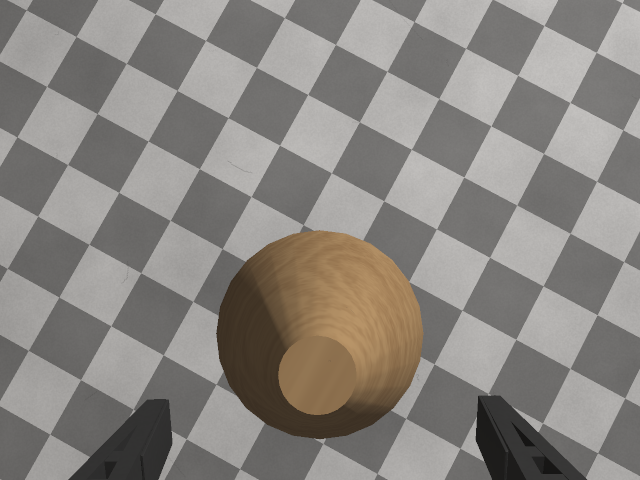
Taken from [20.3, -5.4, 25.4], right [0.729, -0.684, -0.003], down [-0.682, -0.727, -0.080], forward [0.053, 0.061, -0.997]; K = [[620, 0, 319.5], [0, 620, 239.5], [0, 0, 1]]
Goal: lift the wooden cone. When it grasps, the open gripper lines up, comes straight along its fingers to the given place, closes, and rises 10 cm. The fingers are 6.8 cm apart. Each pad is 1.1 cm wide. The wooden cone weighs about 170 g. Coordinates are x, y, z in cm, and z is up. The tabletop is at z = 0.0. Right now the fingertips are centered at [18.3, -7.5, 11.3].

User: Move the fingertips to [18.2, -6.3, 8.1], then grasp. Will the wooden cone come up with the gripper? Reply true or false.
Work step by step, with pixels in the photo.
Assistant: Open fingertips: [165, 366] and [412, 363]
Their height above the table: 8.1 cm
Way in: clear.
The fingers overlap it by 3.6 cm from their tips.
Width at the pads: 3.8 cm
Once gripped, the pads press on it about 15° from head-on.
Weight: about 170 g
Center of mass: [319, 340]
The pads can hold that.
Answer: true

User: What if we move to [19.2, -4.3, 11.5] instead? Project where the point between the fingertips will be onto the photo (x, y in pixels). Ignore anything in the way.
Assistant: [252, 288]

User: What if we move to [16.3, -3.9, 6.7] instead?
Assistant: [190, 344]
